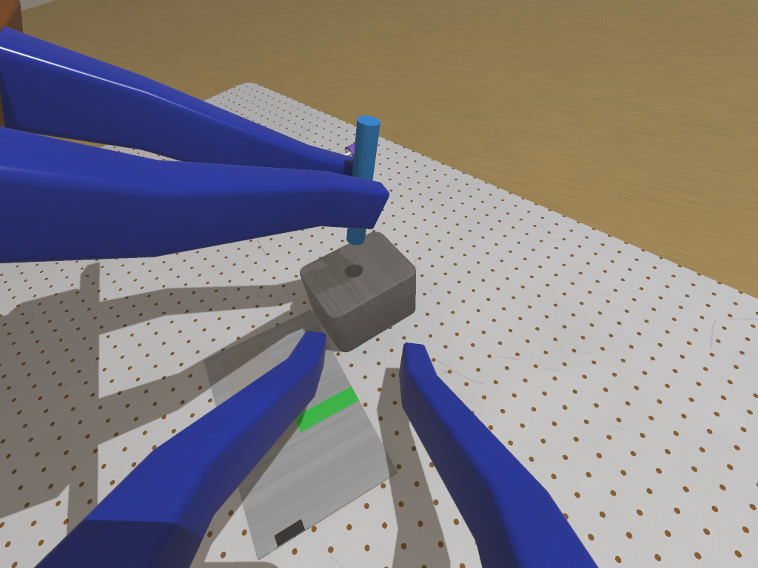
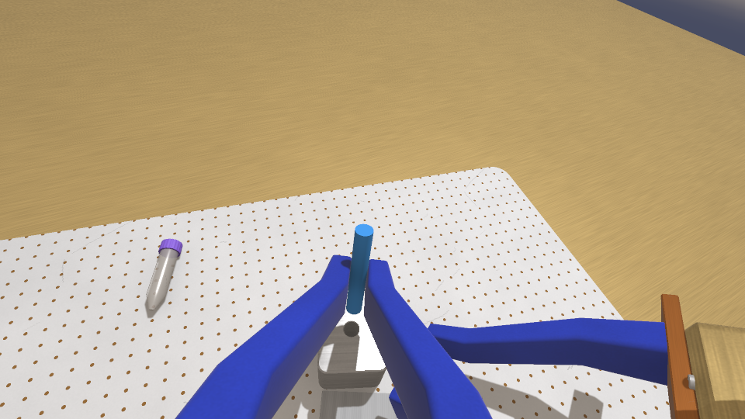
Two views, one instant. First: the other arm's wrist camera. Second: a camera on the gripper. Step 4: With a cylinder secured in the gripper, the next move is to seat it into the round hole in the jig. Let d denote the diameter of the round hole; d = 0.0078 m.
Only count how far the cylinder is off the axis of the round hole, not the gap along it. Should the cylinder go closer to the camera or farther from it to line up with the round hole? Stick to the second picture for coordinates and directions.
Closer

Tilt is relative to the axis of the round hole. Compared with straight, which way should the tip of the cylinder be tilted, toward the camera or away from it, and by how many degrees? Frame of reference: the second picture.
Away from the camera, 13°
